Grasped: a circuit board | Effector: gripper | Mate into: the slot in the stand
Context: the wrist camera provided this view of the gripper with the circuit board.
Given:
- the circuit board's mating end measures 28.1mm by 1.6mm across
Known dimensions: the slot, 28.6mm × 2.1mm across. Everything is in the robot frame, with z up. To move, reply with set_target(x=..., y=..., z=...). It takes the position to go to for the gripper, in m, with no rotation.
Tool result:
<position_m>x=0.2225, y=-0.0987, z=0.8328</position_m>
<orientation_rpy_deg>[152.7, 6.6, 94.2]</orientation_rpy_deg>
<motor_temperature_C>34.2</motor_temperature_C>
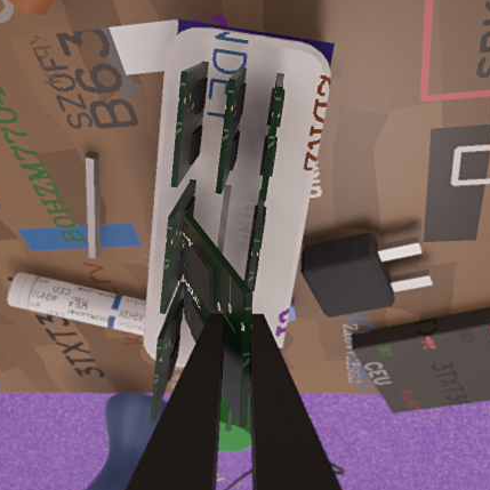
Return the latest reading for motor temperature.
34.2 C
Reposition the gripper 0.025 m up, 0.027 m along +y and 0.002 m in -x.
set_target(x=0.2205, y=-0.0717, z=0.8578)
